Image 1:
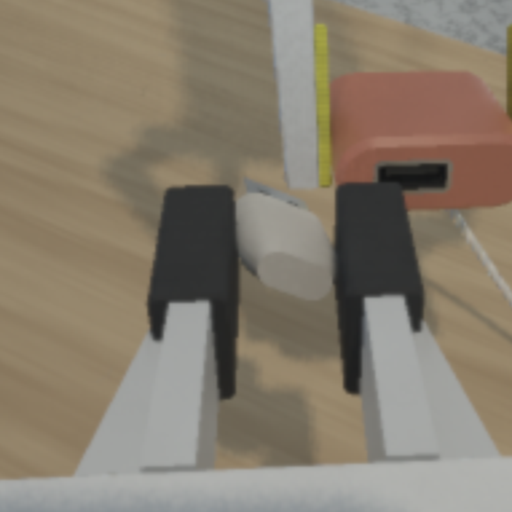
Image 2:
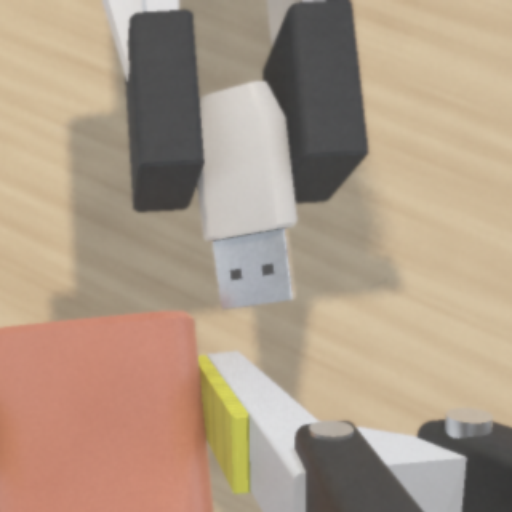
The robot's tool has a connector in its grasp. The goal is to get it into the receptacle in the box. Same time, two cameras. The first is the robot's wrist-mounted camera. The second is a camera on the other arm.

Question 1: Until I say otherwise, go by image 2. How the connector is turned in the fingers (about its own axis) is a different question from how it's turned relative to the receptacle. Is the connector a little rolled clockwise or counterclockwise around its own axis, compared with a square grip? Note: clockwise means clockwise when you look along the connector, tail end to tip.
Clockwise

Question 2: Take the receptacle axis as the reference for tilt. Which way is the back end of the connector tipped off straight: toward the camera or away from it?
The back end is tipped toward the camera.

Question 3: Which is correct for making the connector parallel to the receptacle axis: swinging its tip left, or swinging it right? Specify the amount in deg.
Left, 2 degrees

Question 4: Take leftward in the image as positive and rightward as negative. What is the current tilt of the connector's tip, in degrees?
-2°

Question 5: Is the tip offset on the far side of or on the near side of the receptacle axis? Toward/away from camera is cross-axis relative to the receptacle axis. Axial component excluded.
Far side

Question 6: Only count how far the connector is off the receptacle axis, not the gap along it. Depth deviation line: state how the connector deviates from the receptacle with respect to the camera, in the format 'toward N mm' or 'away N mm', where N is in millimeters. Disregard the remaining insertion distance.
away 6.9 mm

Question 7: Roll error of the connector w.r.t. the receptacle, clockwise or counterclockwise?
Clockwise

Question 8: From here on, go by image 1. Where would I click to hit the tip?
(270, 200)

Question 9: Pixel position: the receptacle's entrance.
(412, 177)

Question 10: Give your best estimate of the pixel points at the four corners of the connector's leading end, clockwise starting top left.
(243, 176), (306, 201), (295, 223), (233, 199)

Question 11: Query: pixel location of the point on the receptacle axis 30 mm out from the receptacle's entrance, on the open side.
(448, 265)

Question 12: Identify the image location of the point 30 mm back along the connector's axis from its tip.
(291, 263)

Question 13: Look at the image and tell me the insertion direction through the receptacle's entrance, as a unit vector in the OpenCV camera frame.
[-0.13, -0.52, 0.85]

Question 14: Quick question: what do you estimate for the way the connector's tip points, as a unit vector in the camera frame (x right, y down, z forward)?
[-0.20, -0.36, 0.91]

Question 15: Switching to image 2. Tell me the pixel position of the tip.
(258, 304)

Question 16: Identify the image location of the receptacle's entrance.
(111, 320)

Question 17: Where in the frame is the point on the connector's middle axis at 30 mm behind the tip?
(236, 123)

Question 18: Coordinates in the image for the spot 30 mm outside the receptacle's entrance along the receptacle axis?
(94, 143)

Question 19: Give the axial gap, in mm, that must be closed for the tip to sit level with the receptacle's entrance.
0.6 mm

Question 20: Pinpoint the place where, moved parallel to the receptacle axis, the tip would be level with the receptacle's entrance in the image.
(258, 307)

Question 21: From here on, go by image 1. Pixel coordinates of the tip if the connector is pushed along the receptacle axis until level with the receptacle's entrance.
(269, 198)
